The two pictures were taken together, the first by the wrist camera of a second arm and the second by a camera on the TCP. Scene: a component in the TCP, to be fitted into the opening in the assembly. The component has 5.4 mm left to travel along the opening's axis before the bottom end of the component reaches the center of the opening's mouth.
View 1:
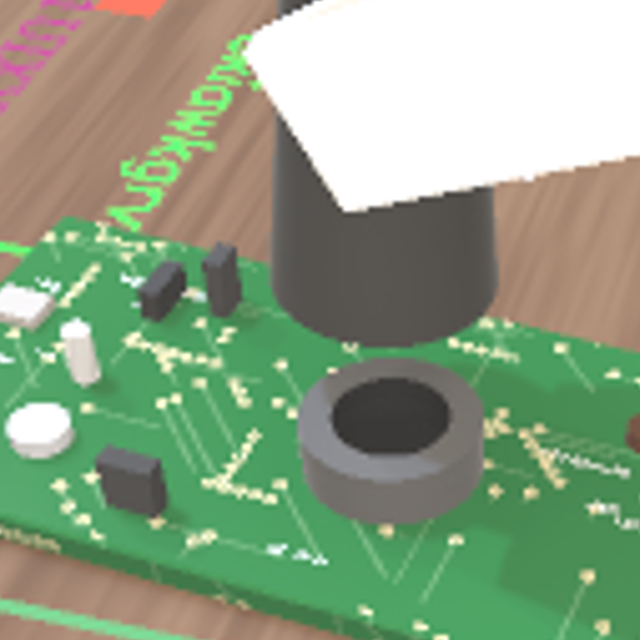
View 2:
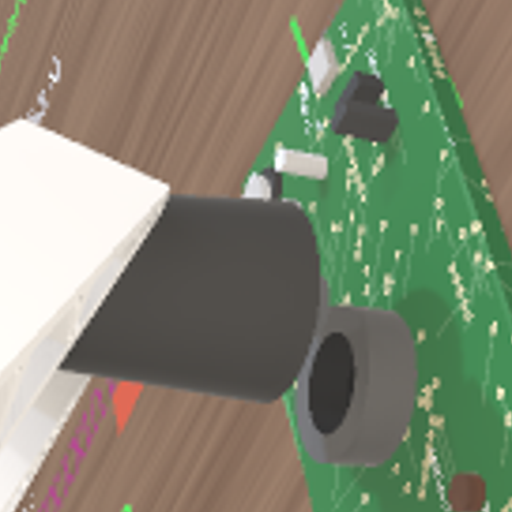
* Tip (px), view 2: (314, 306)
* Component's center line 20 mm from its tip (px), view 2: (153, 288)
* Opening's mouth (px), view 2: (330, 383)
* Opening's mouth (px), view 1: (390, 416)
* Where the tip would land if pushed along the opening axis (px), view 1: (387, 357)
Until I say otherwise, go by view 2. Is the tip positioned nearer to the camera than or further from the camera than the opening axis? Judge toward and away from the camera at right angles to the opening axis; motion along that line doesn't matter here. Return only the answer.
Nearer
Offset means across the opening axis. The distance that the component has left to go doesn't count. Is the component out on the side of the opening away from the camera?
No
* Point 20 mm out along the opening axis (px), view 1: (381, 261)
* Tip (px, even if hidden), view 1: (385, 317)
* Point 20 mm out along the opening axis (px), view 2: (174, 368)
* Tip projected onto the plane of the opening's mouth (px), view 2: (355, 311)
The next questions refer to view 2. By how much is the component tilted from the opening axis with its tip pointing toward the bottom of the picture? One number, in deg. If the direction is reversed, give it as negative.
-1
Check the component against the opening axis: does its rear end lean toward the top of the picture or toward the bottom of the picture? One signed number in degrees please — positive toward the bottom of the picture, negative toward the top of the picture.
1
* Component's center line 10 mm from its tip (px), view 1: (384, 240)
